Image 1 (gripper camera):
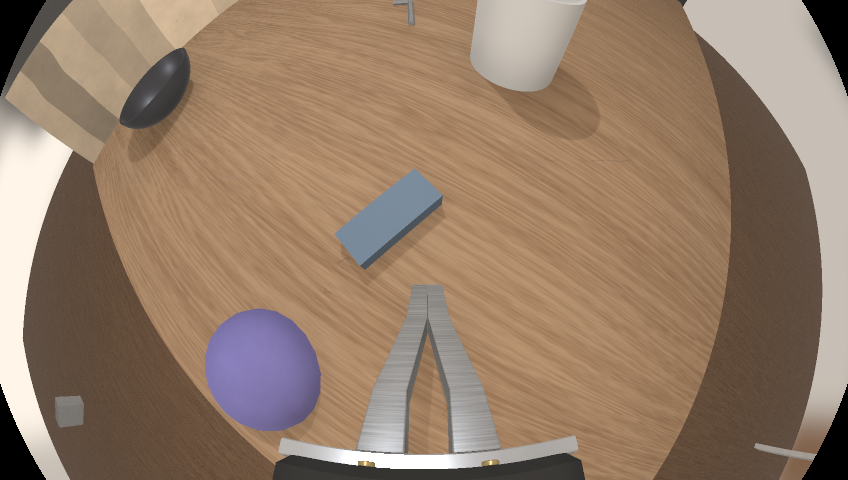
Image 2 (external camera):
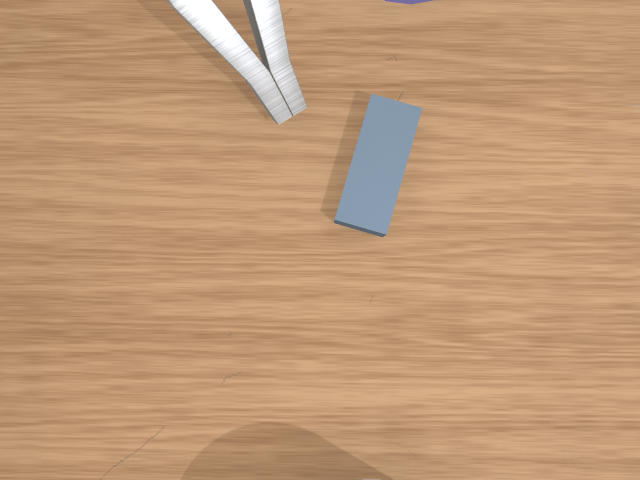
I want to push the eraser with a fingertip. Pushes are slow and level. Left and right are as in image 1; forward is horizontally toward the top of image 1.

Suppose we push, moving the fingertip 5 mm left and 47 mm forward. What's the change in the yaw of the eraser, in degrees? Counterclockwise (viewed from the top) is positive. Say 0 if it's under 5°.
25
